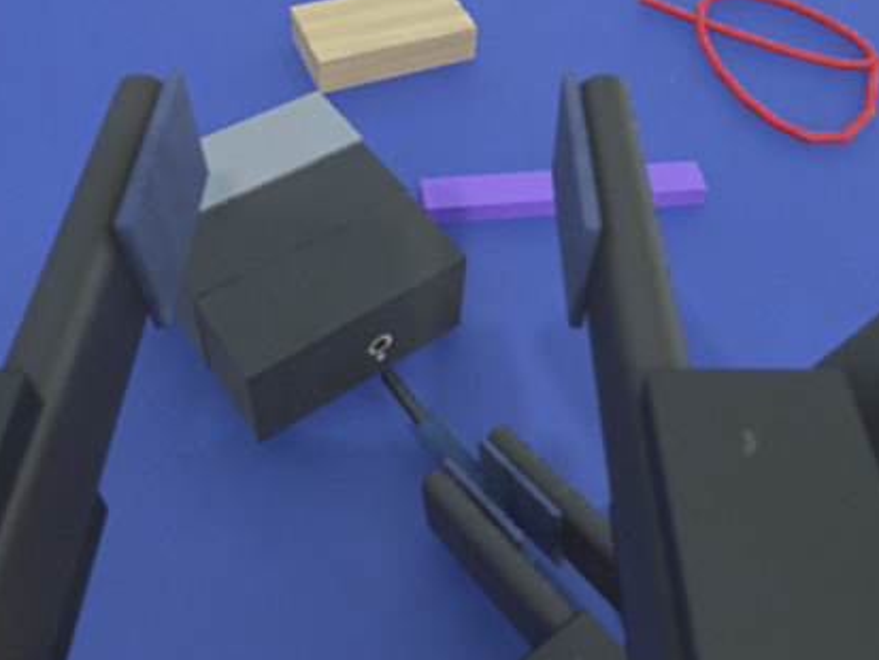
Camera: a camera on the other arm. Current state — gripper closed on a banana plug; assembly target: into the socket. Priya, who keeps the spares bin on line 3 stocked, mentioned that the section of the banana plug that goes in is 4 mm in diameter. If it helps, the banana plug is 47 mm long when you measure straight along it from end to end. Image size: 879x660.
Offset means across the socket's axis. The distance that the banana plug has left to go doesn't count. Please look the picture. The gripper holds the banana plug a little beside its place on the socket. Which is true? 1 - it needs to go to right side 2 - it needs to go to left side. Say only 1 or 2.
1
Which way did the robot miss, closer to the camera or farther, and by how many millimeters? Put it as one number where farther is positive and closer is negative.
+3 mm
